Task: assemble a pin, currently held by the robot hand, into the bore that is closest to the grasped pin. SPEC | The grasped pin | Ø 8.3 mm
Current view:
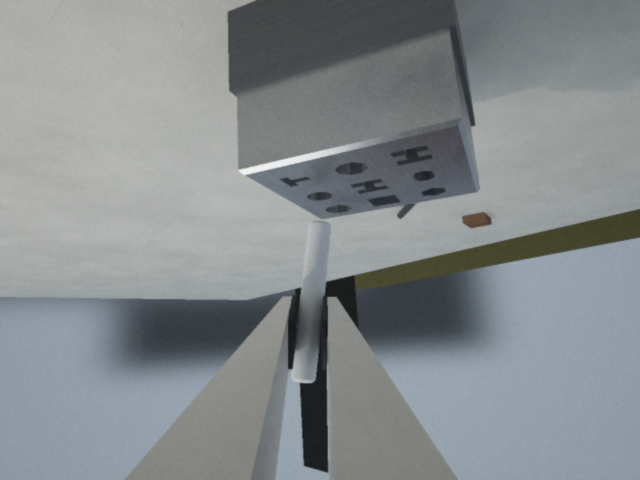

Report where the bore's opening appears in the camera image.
x=319, y=196
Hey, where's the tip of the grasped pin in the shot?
x=320, y=222
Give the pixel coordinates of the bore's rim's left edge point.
x=306, y=197
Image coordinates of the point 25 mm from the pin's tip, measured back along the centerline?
x=312, y=291
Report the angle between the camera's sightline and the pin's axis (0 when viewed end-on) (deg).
76°
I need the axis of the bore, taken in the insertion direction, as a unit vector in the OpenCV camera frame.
[-0.06, -0.97, 0.22]
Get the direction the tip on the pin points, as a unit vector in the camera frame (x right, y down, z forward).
[0.11, -0.97, 0.20]
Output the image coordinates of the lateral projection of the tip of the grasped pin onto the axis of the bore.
x=321, y=221
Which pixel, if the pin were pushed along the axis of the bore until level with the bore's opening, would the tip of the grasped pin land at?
x=319, y=198
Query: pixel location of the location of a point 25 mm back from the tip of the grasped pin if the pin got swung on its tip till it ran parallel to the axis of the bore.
x=324, y=291
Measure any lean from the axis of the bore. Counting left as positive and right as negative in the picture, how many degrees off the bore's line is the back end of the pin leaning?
10°
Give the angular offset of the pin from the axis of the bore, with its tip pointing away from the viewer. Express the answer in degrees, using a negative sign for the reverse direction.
-1
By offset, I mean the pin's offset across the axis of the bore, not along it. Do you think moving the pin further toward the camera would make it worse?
No
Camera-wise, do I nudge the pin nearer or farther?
nearer
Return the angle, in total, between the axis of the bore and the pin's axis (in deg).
10°
